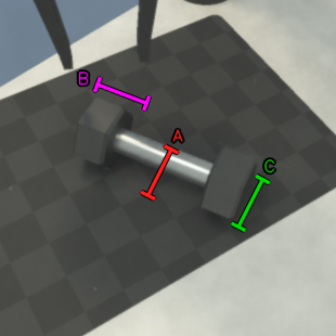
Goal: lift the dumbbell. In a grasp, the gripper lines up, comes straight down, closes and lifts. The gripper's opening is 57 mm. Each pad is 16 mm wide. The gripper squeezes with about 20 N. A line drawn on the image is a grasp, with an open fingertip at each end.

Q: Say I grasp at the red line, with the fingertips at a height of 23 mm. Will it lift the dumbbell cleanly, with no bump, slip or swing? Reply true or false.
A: true
